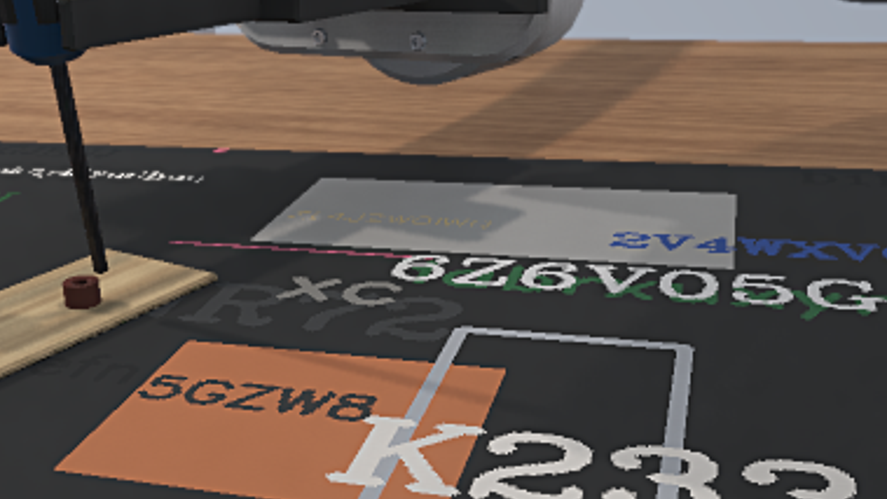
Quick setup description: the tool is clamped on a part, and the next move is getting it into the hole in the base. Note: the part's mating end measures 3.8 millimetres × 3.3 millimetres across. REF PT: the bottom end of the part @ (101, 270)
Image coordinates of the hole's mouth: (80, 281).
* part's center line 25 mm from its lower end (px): (81, 176)
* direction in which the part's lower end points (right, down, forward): [0.10, 0.83, 0.54]
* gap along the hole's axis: 2.5 mm
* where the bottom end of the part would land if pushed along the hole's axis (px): (102, 280)

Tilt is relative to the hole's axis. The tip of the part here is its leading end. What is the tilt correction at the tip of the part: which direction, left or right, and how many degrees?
Left, 5°

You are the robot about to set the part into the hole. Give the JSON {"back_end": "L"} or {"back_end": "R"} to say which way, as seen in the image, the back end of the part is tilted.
{"back_end": "L"}

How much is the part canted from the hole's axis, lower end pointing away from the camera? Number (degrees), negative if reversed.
10

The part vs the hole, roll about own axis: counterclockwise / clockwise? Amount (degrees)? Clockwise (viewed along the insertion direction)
Can't tell exactly from this view: somewhere between 43° clockwise and 24° counterclockwise. A closer look or another angle would help.
